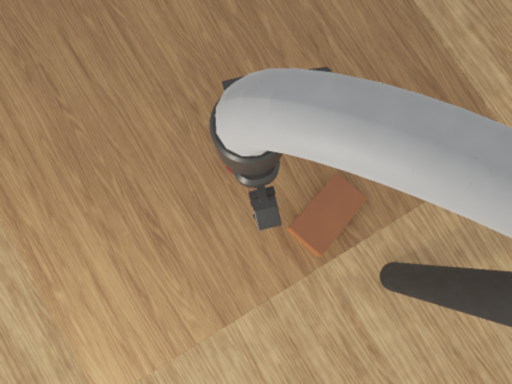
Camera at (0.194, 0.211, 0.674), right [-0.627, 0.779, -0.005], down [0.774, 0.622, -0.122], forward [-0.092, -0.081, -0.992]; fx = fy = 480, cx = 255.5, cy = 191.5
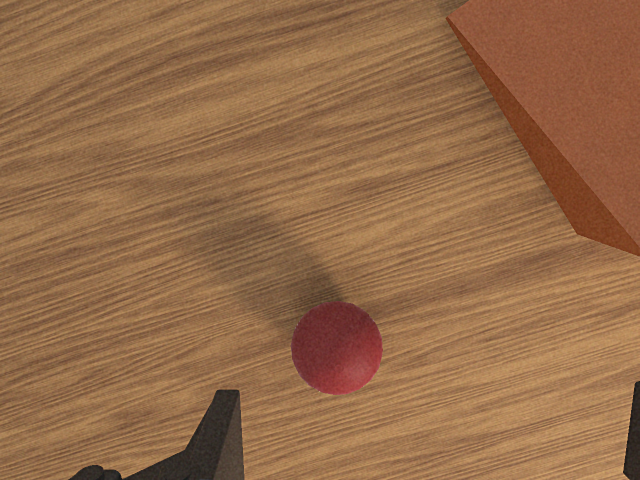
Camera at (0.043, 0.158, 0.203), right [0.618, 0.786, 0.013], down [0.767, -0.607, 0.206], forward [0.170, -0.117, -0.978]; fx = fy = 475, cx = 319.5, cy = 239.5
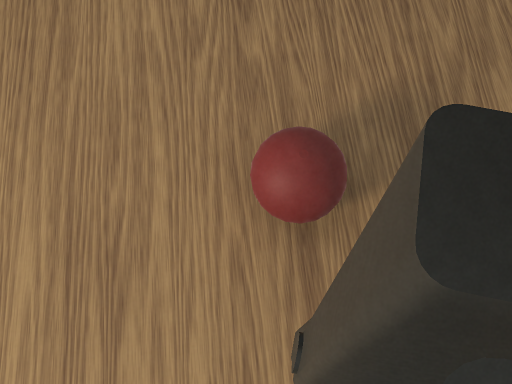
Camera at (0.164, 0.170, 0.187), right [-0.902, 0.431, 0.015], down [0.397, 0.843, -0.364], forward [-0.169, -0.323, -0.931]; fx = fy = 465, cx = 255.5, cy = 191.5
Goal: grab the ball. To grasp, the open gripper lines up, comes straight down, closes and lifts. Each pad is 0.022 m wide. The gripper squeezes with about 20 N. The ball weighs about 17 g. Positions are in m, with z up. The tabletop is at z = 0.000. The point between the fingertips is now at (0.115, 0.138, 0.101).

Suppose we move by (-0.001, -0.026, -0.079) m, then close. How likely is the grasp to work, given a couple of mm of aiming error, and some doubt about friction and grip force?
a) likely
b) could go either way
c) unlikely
a

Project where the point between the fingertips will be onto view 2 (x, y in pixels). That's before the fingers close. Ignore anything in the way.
(334, 348)
